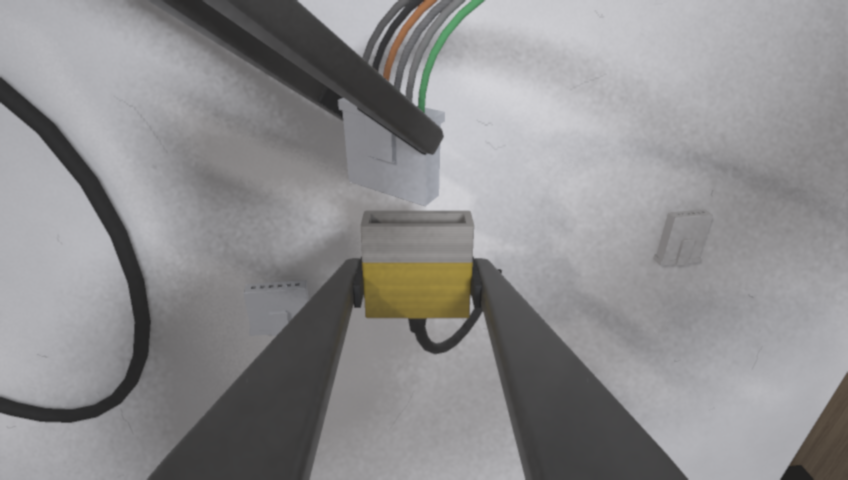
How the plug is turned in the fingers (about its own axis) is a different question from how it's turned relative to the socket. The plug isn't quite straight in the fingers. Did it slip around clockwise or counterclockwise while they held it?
It slipped around counterclockwise, 27 degrees.

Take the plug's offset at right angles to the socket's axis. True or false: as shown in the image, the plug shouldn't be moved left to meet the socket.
True

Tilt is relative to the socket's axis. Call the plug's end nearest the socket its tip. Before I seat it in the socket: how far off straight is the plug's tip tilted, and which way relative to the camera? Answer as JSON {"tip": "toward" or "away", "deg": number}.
{"tip": "away", "deg": 9}

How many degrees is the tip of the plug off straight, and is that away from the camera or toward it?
9°, away from the camera

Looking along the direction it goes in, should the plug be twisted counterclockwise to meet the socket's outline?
Yes.

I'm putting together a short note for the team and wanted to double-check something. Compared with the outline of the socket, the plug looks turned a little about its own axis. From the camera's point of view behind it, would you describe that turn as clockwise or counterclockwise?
Clockwise

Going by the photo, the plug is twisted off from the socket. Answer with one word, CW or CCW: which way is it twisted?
CW

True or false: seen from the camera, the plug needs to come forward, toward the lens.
True
